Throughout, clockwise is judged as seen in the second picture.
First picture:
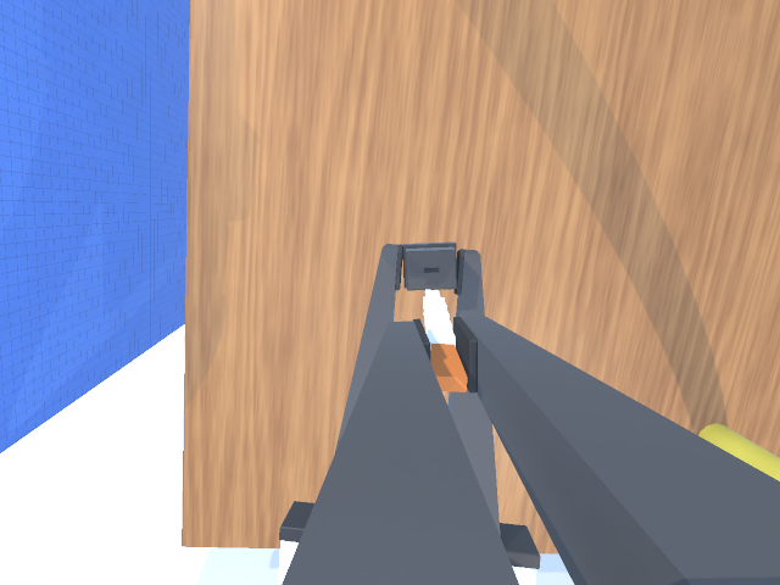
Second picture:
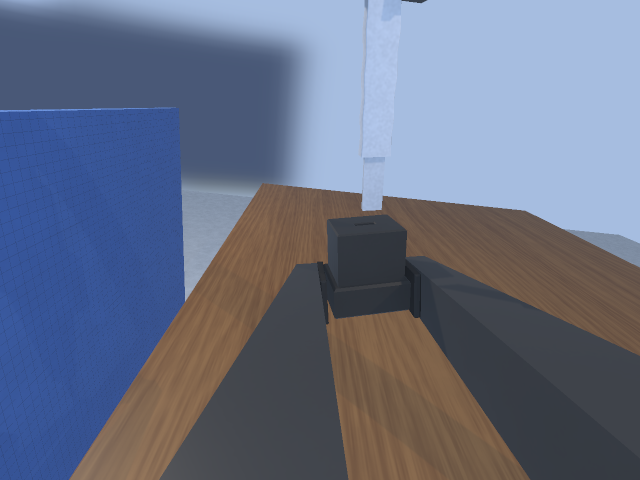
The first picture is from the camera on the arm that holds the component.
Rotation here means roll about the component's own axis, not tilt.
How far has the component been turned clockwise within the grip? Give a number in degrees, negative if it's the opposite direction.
4

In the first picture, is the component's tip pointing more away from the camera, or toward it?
away
